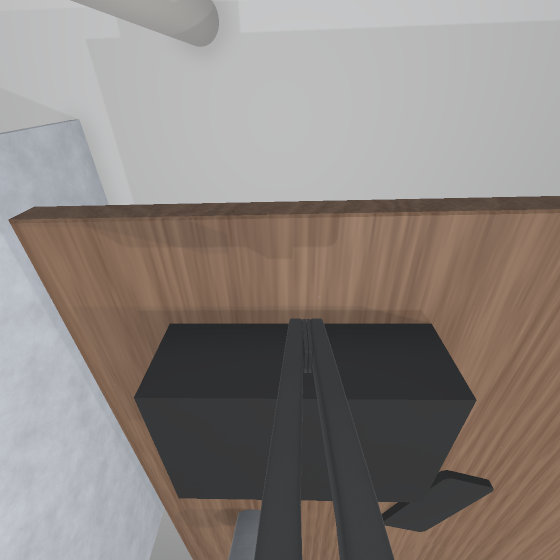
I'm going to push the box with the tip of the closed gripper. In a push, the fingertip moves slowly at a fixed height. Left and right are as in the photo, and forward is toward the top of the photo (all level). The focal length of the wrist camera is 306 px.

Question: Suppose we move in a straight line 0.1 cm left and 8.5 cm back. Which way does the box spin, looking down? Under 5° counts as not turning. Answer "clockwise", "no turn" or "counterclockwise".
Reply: no turn
